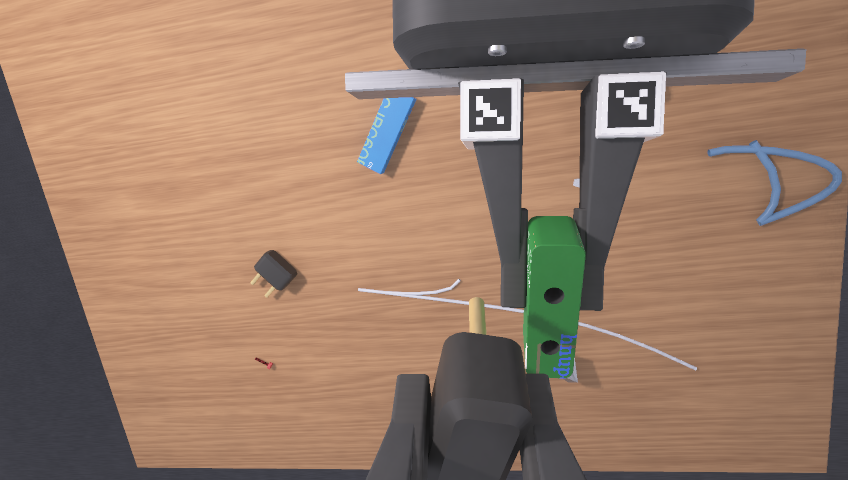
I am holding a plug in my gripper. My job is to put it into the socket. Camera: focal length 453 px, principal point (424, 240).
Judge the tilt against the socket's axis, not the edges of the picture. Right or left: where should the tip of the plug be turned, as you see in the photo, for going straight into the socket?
right

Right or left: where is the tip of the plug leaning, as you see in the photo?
left

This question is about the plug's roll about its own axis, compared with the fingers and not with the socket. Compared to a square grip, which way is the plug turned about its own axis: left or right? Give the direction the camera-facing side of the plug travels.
Right

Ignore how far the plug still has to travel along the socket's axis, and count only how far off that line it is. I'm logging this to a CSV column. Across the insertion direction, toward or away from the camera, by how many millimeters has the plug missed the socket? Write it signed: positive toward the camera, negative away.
3.1

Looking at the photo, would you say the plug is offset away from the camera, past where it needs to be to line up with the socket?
No

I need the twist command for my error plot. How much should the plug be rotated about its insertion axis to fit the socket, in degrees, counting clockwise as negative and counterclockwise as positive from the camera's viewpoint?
12°

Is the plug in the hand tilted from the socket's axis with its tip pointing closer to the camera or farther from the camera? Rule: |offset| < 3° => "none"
Closer

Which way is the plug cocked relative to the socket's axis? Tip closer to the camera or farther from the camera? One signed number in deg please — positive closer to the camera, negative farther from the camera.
7

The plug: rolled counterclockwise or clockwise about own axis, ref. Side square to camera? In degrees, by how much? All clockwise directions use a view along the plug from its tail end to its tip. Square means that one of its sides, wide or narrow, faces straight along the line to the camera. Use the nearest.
Clockwise, 12°

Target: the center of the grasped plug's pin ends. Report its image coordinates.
(469, 326)

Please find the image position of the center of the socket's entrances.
(552, 322)

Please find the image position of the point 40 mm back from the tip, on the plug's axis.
(473, 455)

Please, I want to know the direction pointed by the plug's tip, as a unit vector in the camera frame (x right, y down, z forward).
[0.06, -0.55, 0.83]

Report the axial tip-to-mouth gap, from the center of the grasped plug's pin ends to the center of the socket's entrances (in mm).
6.0 mm

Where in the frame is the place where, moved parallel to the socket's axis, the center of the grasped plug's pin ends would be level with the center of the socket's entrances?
(471, 313)
